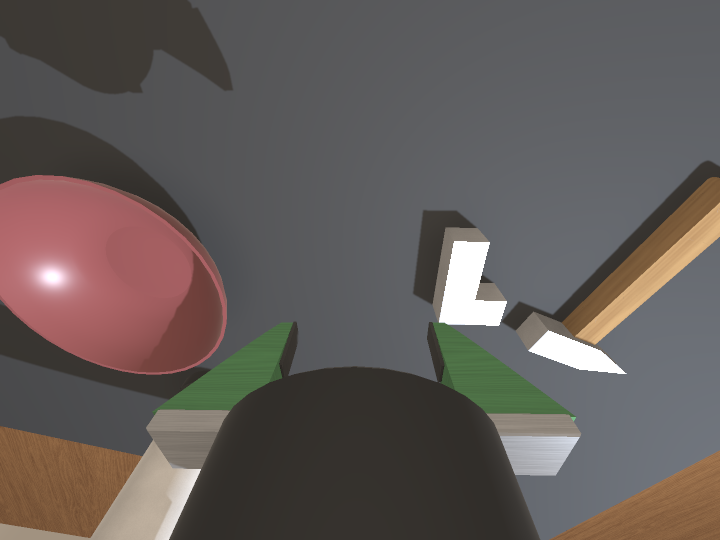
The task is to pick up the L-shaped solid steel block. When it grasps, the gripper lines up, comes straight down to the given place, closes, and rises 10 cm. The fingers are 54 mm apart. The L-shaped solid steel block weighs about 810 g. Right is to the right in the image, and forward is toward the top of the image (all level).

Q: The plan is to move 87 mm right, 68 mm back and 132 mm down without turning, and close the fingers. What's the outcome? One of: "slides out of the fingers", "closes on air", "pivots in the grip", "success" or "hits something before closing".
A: success

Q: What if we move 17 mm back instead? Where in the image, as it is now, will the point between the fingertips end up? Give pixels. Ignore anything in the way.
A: (362, 358)

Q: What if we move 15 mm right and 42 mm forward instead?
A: (405, 237)
